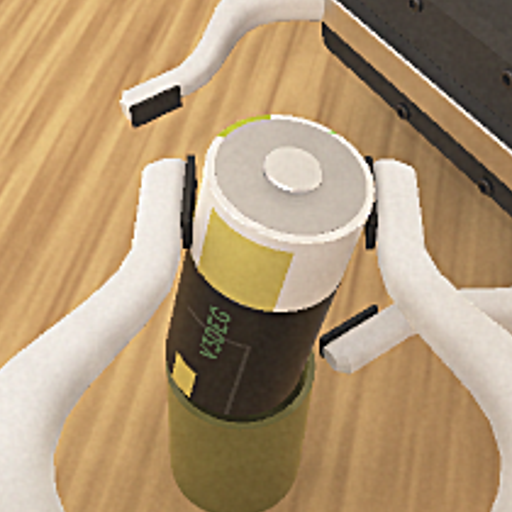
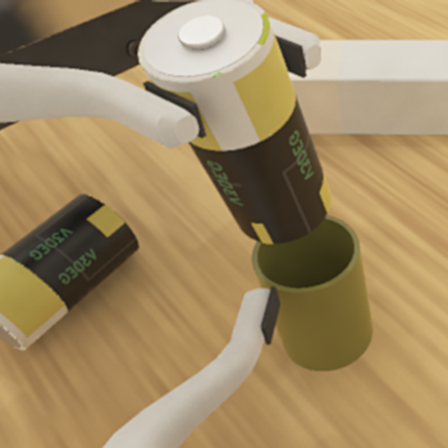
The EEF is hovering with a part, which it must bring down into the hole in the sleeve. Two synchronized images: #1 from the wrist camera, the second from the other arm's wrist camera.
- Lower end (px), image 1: (234, 354)
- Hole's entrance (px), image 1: (241, 362)
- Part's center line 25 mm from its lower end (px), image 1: (259, 274)
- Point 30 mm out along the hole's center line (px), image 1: (246, 270)
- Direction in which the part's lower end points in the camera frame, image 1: [-0.21, 0.66, 0.72]
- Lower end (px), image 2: (284, 205)
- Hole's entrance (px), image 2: (306, 250)
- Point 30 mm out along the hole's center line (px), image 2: (283, 164)
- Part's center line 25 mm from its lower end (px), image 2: (250, 134)
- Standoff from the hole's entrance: 12.5 mm
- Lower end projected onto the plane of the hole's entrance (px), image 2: (293, 238)
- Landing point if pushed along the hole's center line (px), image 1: (232, 389)
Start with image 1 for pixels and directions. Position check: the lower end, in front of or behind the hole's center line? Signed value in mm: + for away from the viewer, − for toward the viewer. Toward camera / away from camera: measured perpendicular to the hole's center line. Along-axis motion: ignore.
-6.3
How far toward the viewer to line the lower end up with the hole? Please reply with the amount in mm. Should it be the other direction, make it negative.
-6.3
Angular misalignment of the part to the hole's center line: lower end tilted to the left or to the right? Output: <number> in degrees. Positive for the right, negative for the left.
-8
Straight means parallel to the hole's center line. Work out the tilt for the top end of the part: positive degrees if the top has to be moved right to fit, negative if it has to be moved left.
-8°
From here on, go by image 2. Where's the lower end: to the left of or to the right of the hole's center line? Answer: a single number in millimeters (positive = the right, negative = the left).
-2.5
